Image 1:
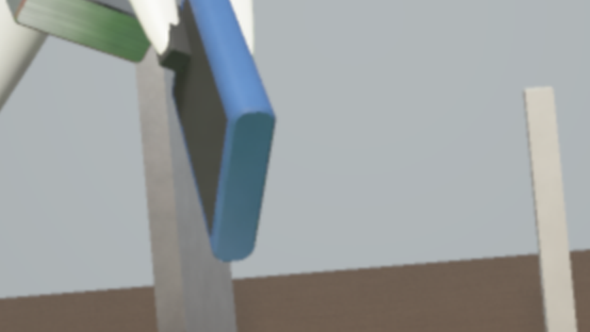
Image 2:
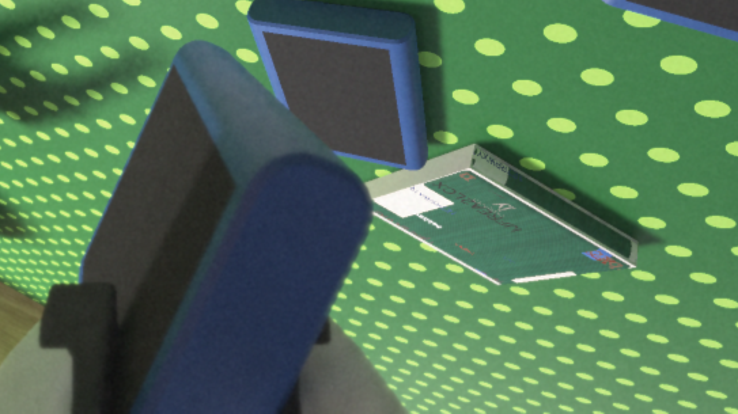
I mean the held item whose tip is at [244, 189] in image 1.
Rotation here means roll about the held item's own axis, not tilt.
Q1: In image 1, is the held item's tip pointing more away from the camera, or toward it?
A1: toward
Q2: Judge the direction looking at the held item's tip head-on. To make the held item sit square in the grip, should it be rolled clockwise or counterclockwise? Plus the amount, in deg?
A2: clockwise, 25°
